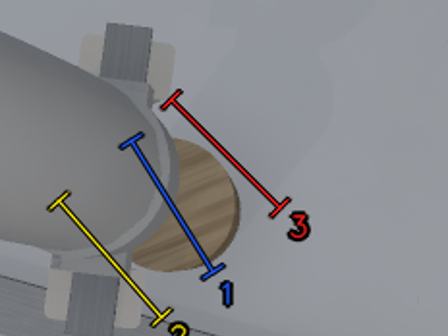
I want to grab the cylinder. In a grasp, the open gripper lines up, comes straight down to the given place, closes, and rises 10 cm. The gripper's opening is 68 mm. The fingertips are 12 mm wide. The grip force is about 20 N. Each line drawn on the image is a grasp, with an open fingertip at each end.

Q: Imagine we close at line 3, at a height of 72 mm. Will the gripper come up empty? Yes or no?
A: Yes
